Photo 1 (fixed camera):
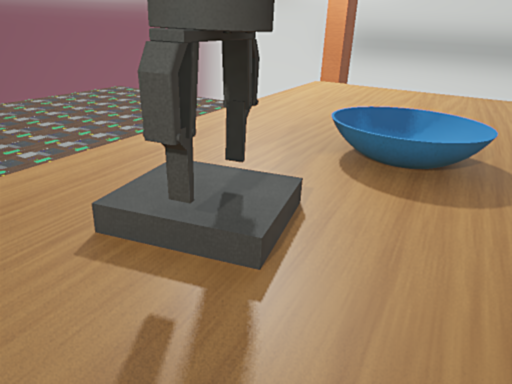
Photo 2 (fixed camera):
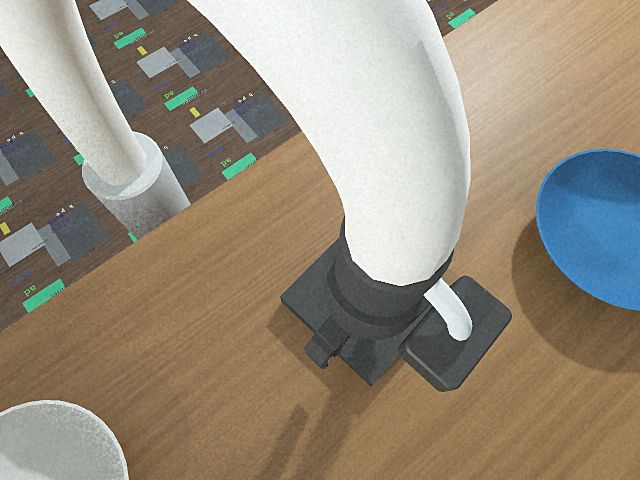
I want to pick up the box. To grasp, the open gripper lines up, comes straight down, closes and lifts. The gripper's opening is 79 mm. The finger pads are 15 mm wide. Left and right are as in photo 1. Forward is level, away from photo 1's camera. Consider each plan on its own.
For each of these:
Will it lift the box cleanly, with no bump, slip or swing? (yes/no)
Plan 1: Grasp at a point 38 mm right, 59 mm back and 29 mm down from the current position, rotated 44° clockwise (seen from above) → no
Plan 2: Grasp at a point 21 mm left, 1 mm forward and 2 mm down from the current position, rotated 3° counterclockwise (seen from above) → no
